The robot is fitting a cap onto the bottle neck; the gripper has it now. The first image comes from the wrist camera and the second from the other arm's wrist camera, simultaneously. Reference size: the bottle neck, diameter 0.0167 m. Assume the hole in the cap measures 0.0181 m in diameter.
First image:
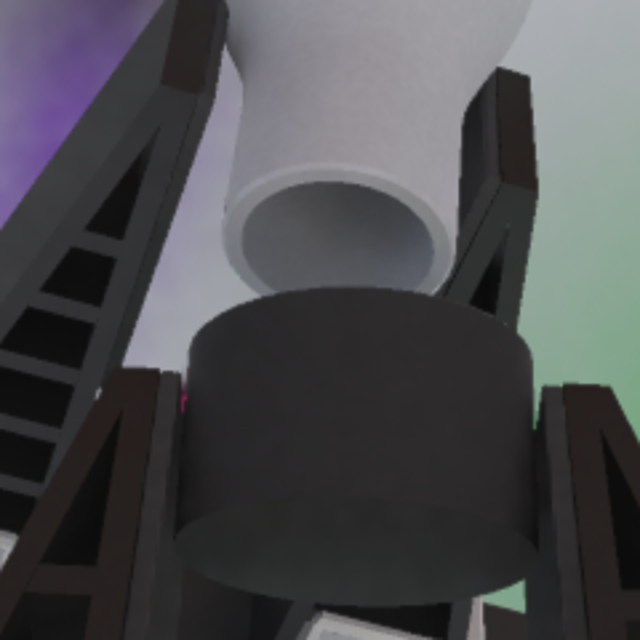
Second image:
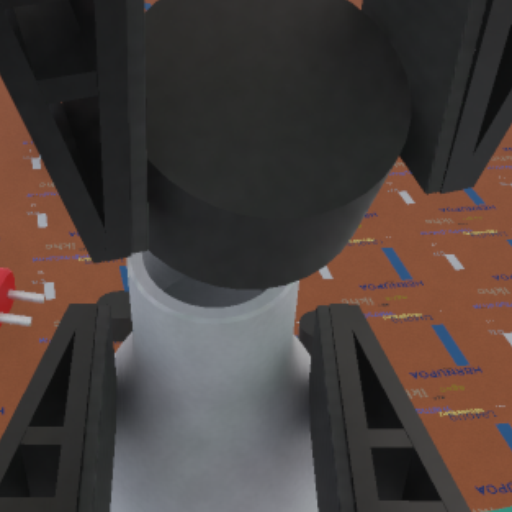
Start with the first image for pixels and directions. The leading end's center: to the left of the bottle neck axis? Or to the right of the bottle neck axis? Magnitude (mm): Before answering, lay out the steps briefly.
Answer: Leading end at [359, 359], bottle neck at [336, 248]
Gap along the axis ≈ 9.8 mm
Pushed straight on, it lands at [369, 249]
Its miss has a component of 32.8 px to the right
Scale that way ≈ 14.17 px/mm
Offset = 32.8 / 14.17 = 2.3 mm
=> Right, 2.3 mm

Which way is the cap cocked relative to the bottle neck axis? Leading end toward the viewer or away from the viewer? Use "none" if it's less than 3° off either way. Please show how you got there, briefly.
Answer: Leading end at [359, 359]
10 mm back along its center line: [356, 503]
If it were straight, that would be at [348, 484]
The difference has a component of 22.4 px away from the viewer
At about 8.89 px/mm, that's 22.4 / 8.89 = 2.5 mm
Its rear end leans asin(2.5 / 10) = 14° that way, so its leading end points toward the viewer
=> Toward

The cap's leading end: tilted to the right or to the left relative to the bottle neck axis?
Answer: Left

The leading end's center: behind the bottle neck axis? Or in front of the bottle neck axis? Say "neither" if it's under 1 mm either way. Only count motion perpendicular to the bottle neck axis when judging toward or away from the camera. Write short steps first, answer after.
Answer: The first image: leading end at [359, 359], bottle neck at [336, 248]
The second image: leading end at [238, 171], bottle neck at [213, 248]
Let g be the gap along the axis, d the offset away from the first image's camera, and s the offset to the right in the first image
s ≈ 2.3 mm
In the first image it looks 7.1 mm out along the axis: 0.75 g + 0.67 d - 0.01 s = 7.1
In the second image it looks 6.8 mm out along the axis: 0.62 g - 0.75 d + 0.21 s = 6.8
Solving: g = 9.8 mm, d = -0.3 mm
=> neither

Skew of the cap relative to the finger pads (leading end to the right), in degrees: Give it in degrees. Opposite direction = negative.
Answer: 0

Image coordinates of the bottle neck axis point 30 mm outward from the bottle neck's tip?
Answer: [294, 628]

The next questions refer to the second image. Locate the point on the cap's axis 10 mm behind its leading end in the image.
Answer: [258, 110]

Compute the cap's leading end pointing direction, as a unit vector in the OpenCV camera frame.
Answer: [-0.08, 0.46, 0.88]

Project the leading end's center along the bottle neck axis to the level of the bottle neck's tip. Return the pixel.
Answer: [236, 241]
